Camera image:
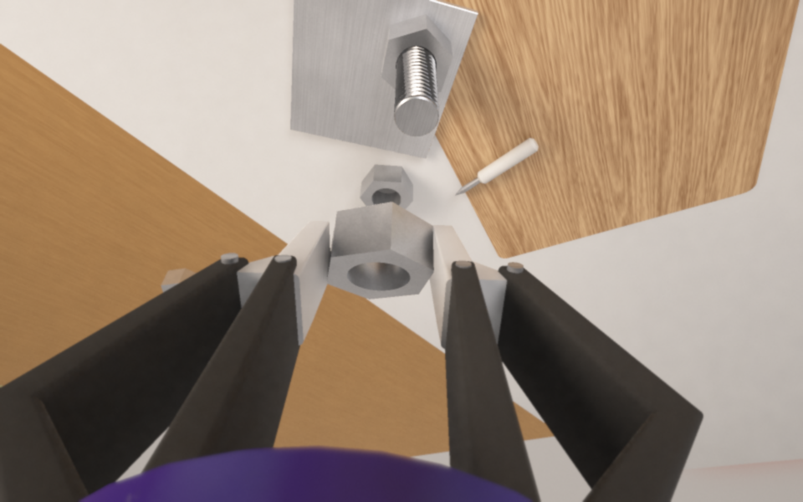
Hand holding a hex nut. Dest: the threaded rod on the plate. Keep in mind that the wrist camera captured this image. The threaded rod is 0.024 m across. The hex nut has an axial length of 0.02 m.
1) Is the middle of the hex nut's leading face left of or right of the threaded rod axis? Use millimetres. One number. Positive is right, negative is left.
-14.4
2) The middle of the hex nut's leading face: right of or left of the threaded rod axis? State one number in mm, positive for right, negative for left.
-14.4
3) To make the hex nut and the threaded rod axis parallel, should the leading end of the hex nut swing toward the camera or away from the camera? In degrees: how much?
away, 9°
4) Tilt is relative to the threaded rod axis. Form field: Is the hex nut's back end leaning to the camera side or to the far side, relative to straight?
The back end leans 9° to the far side.
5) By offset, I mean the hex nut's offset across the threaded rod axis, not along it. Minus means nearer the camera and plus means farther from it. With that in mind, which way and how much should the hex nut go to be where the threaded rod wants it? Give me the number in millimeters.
-7.9 mm
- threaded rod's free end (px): (416, 118)
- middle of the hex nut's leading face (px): (381, 233)
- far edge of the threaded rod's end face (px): (415, 136)
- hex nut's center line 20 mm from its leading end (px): (378, 276)
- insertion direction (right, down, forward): [0.01, -0.78, 0.62]
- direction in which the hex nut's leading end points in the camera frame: [0.01, -0.87, 0.50]
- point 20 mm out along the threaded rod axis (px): (416, 141)
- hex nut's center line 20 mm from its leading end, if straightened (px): (378, 272)
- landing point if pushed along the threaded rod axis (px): (388, 130)
